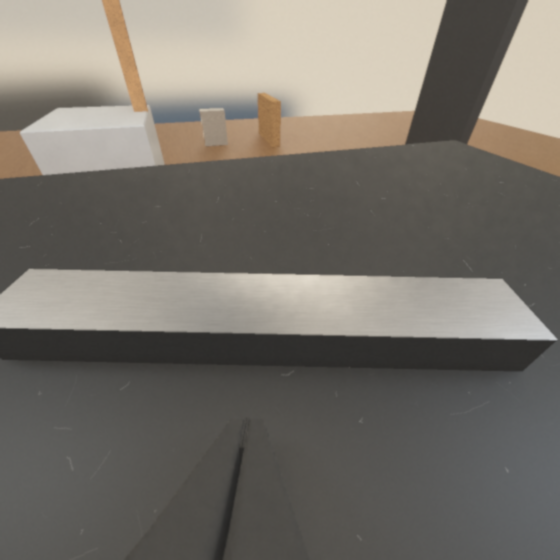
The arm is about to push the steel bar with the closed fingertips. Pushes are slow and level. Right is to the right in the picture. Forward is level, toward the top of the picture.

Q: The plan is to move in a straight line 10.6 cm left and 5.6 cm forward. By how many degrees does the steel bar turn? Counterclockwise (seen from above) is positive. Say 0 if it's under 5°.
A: -8

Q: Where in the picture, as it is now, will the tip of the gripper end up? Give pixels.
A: [46, 309]

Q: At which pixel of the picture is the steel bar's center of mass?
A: [262, 317]

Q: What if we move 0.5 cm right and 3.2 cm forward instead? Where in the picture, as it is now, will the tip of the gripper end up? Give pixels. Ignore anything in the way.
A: [265, 352]

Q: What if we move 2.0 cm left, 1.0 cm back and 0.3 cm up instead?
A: [179, 459]

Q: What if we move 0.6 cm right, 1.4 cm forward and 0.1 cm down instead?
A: [265, 390]

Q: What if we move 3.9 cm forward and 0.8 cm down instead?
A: [256, 349]

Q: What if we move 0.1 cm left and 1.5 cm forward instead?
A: [247, 389]
